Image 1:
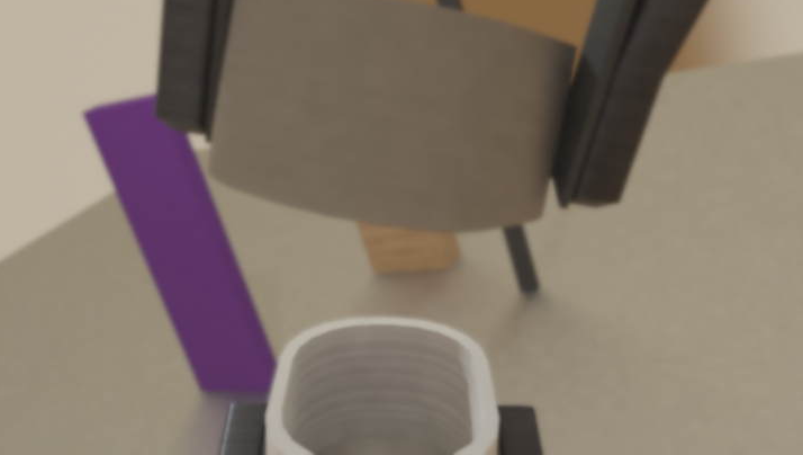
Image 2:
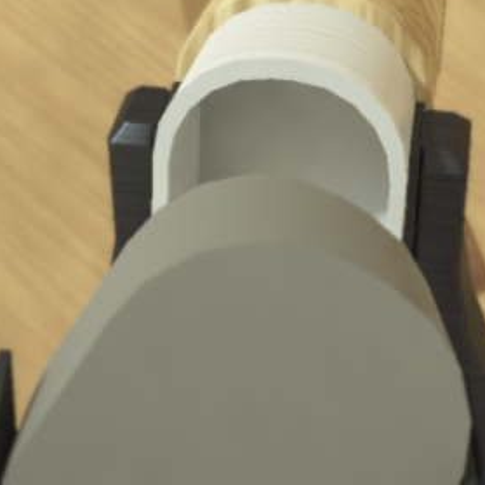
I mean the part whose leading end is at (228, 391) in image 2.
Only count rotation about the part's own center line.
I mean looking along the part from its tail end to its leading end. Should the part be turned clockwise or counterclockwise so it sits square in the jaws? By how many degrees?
Counterclockwise, 31.1 degrees
